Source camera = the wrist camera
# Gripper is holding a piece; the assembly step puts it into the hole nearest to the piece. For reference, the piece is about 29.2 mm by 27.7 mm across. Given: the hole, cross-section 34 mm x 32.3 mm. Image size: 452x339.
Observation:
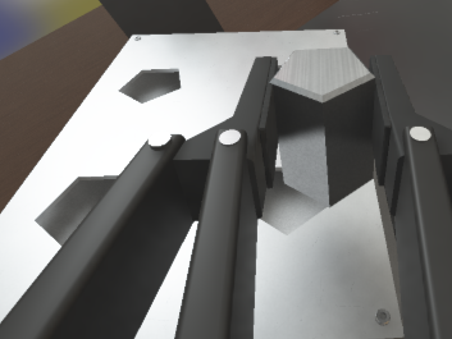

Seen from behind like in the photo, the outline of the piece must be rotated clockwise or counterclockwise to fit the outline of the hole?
counterclockwise
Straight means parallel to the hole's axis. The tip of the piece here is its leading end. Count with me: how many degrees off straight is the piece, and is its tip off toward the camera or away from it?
3 degrees, toward the camera.
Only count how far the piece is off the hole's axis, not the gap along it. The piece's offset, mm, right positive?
15 mm
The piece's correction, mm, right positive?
-15 mm
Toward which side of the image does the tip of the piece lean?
Right
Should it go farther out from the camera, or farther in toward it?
Farther out from the camera, 12 mm.
